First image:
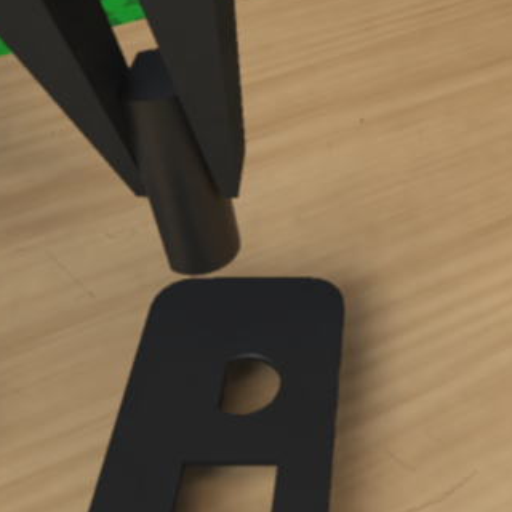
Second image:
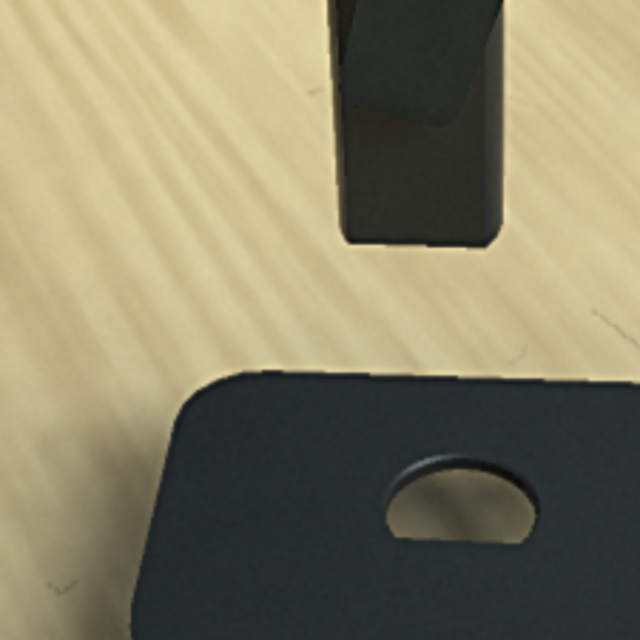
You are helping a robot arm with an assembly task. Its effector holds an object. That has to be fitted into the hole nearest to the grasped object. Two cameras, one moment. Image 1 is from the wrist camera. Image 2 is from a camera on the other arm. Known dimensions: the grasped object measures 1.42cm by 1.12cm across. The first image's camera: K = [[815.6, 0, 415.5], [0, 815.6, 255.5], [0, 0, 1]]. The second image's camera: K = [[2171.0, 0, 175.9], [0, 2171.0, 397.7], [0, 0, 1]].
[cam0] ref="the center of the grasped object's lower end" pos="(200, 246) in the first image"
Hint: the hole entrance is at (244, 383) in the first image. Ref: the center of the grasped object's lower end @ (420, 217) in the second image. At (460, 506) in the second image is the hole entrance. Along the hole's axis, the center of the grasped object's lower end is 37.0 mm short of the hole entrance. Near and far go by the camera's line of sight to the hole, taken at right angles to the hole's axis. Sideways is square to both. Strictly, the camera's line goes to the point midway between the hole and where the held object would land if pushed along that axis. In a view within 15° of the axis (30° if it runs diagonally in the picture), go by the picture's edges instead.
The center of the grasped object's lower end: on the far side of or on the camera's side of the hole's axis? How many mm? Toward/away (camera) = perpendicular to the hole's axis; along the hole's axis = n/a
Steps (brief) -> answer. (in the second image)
The second image: lower end at (420, 217), hole at (460, 506)
The first image: lower end at (200, 246), hole at (244, 383)
Let g be the gap along the axis, d the offset away from the second image's camera, and s the offset to the right in the second image
s ≈ -3.2 mm
In the second image it looks 24.9 mm out along the axis: 0.72 g + 0.7 d + 0.01 s = 24.9
In the first image it looks -1.2 mm across the axis (right is positive): 0.96 d - 0.27 s = -1.2
Solving: g = 36.7 mm, d = -2.2 mm
Answer: Camera's side, 2.2 mm
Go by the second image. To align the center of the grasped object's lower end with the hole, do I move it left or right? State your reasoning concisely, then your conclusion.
Lower end at (420, 217), hole at (460, 506)
Gap along the axis ≈ 37.0 mm
Pushed straight in, it lands at (427, 522)
Its miss has a component of 33.0 px left
Scale that way ≈ 10.3 px/mm
Offset = 33.0 / 10.3 = 3.2 mm
Answer: Right
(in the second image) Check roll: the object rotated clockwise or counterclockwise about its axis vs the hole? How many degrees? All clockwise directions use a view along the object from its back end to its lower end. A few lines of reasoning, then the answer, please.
Across its lower end, its midline runs from (339, 215) to (503, 220)
Matched to the hole, that would run from (339, 216) to (503, 219)
So it's rolled about 1° clockwise
Answer: Clockwise, 1 deg
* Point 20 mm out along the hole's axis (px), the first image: (227, 321)
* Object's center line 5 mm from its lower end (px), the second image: (419, 170)
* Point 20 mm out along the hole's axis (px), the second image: (459, 351)
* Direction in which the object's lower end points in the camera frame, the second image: [0.09, 0.75, 0.66]
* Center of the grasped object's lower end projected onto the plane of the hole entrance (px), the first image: (234, 371)
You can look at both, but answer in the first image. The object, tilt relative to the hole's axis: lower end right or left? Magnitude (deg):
0 deg
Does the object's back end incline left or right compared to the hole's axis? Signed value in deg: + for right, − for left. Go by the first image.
0
